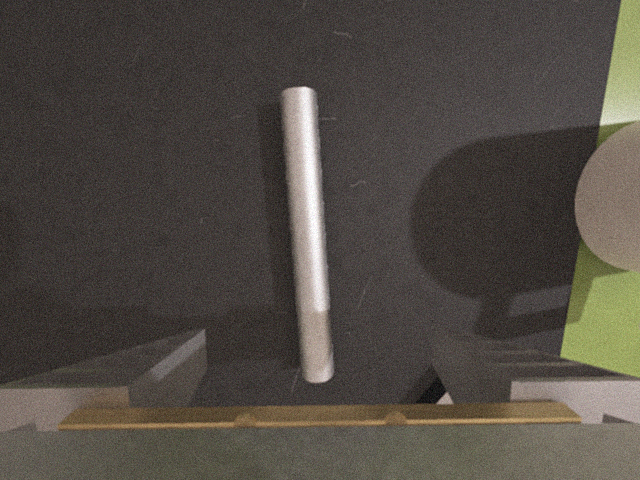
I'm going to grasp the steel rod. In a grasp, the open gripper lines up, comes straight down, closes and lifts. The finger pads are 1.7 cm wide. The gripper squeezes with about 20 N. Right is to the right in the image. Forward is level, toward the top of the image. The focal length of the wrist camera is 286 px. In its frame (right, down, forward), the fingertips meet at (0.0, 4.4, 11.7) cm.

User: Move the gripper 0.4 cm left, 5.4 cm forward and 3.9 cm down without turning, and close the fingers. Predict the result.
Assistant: It's held firmly, and lifts cleanly.
